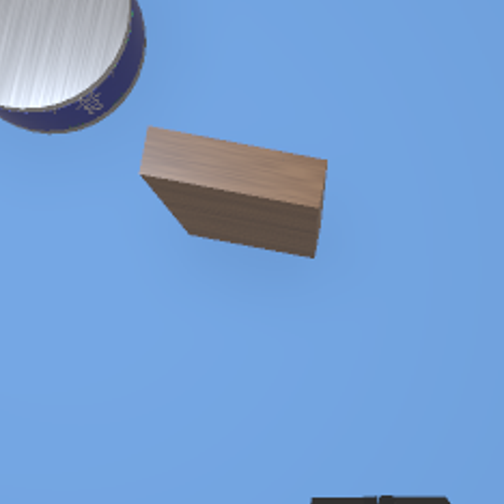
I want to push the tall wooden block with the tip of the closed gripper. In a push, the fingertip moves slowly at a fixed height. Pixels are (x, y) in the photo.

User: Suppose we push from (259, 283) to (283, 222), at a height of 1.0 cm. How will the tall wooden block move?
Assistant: It slides, and turns counterclockwise by about 25° (seen from above).
